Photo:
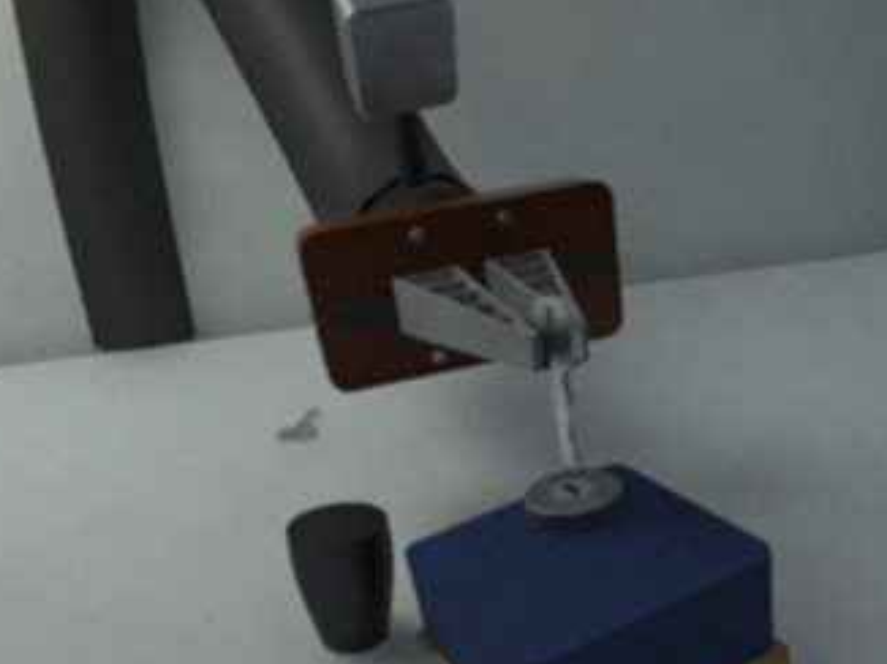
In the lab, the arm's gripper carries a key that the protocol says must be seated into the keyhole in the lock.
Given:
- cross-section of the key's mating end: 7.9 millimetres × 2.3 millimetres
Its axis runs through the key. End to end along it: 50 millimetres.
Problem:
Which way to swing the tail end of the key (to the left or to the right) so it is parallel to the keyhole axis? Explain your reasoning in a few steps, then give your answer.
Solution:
Tip at (572, 465)
30 mm back along its center line: (561, 367)
If it were straight, that would be at (558, 370)
The difference has a component of 3.0 px to the right
At about 3.55 px/mm, that's 3.0 / 3.55 = 0.8 mm
Its tail end leans asin(0.8 / 30) = 2° that way, so its tip points to the left
Final answer: left
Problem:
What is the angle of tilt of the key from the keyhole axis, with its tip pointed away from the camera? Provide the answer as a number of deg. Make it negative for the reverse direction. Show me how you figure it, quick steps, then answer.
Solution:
If it were straight, the key would be seen about 65° from end-on
It's seen about 68° from end-on
Its tail end leans 68 - 65 = 3° further from the camera, so its tip points nearer to the camera
Final answer: -3
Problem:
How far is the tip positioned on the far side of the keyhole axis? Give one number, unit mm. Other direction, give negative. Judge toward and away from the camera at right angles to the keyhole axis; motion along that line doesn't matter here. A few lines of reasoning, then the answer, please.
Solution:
Tip at (572, 465), keyhole at (572, 489)
Gap along the axis ≈ 9.4 mm
Pushed straight in, it lands at (576, 493)
Its miss has a component of 4.7 px nearer to the camera
Scale that way ≈ 1.48 px/mm
Offset = 4.7 / 1.48 = 3.2 mm
Final answer: -3.2
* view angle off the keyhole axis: 63°
